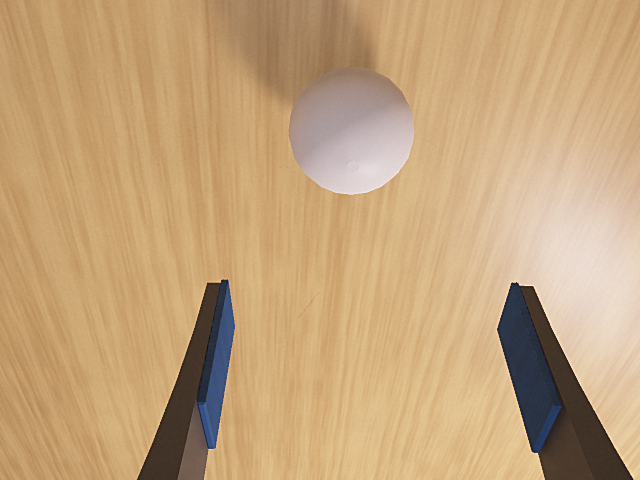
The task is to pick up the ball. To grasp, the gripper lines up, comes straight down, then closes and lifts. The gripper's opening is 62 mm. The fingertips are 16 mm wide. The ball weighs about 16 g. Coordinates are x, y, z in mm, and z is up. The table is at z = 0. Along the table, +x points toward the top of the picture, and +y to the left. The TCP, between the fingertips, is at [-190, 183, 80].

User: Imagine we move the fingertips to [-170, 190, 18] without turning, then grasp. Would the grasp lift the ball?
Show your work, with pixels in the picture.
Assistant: Open fingertips: [227, 95] and [443, 97]
Their height above the table: 18 mm
Way in: clear.
The fingers overlap it by 19 mm from their tips.
Width at the pads: 36 mm
Once gripped, the pads press on it about 10° from head-on.
Weight: about 16 g
Center of mass: [351, 131], 11 mm horizontally from the middle of where it's gripped
The pads can hold that.
Answer: Yes
